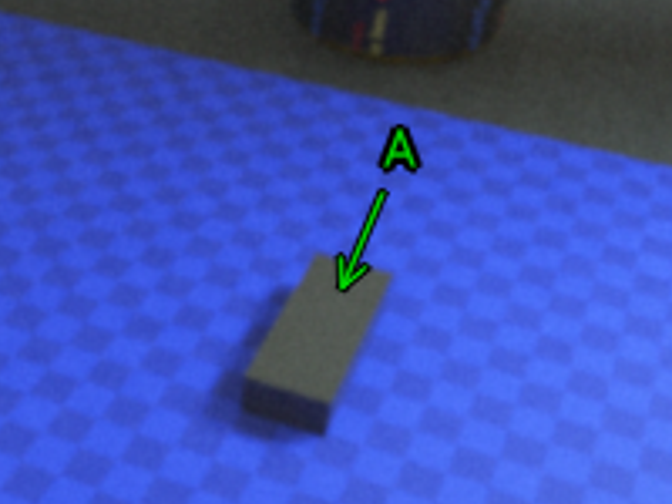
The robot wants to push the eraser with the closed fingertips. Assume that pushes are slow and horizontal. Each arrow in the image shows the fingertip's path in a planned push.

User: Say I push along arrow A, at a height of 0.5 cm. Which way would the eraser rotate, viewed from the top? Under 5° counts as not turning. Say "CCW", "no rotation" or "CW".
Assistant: no rotation
